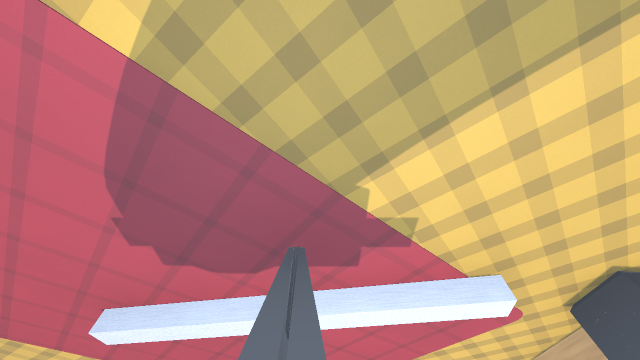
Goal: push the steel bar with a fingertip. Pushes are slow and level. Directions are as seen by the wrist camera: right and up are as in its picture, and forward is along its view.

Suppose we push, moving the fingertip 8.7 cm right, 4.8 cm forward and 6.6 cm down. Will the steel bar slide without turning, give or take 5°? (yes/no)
no

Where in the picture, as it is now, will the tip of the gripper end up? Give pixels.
(442, 334)

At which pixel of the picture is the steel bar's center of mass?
(289, 312)
